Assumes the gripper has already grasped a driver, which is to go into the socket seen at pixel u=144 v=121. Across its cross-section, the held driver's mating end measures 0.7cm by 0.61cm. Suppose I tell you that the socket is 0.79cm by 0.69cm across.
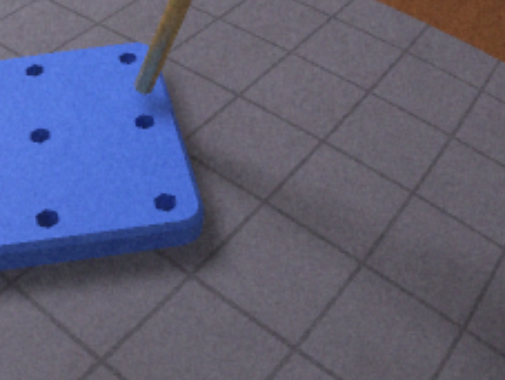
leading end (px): [142, 89]
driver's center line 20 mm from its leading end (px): [161, 45]
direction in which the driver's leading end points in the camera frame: [-0.29, 0.67, 0.68]
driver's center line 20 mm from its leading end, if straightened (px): [140, 44]
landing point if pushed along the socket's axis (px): [142, 96]
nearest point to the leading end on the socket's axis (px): [144, 114]
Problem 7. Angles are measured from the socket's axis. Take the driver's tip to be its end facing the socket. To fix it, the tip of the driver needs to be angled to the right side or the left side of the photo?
It needs to be angled to the right side.
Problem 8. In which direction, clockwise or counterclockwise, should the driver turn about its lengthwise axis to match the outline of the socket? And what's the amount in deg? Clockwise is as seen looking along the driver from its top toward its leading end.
Hard to tell from this view: somewhere between 13° clockwise and 25° counterclockwise. I'd look again from closer, or from another side.
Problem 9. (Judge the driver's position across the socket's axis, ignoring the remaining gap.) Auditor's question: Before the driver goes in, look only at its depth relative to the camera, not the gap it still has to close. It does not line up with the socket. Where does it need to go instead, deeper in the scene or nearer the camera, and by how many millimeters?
Nearer the camera, 14 mm
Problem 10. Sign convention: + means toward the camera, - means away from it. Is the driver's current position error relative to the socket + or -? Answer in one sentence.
The error is -.
